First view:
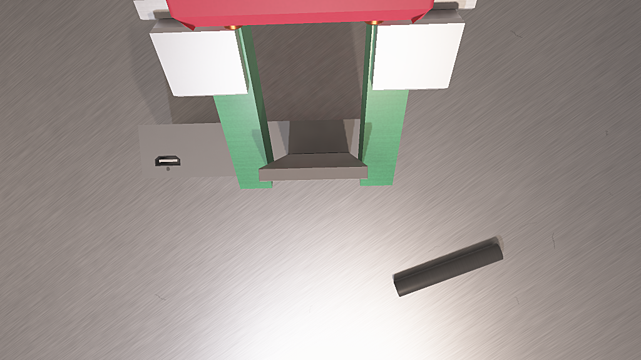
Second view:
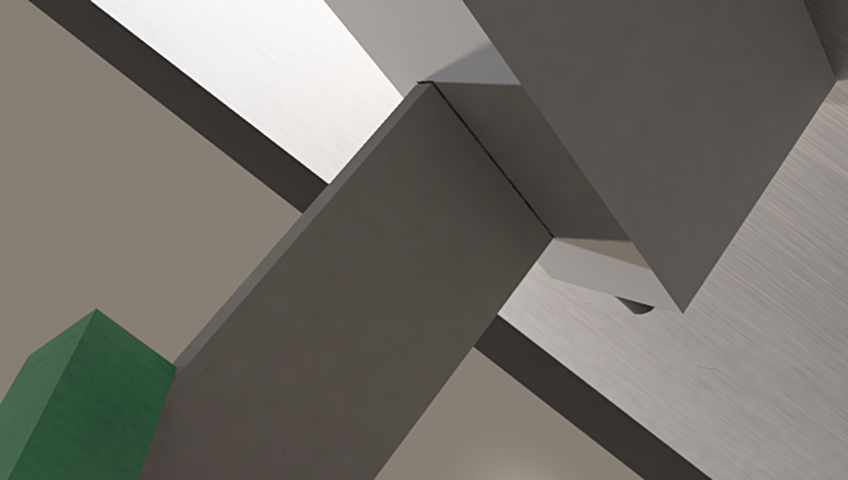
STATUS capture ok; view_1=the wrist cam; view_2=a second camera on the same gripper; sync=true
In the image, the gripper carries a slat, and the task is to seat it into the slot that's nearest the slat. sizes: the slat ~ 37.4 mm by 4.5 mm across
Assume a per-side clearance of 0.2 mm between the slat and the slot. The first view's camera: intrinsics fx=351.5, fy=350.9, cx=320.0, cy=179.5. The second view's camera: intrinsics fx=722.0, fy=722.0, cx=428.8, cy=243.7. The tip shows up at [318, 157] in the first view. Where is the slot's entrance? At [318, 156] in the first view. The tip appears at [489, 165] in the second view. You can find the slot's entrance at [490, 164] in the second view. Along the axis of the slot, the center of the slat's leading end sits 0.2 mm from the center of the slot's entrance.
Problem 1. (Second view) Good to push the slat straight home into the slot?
Yes. It's lined up and straight, so guide it straight in.
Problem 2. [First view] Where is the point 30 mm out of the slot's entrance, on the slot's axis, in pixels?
[317, 160]
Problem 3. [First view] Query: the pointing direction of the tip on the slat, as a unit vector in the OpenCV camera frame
[0.01, -0.13, 0.99]
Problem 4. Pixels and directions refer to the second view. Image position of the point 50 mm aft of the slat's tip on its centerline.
[297, 404]
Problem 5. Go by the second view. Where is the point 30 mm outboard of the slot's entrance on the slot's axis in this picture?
[380, 301]
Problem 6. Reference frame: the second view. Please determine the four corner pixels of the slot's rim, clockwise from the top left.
[416, 81], [432, 80], [556, 238], [538, 234]
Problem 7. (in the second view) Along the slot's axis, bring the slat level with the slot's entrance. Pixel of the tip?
[489, 164]
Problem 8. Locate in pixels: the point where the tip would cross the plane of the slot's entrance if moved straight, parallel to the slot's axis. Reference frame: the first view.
[318, 157]
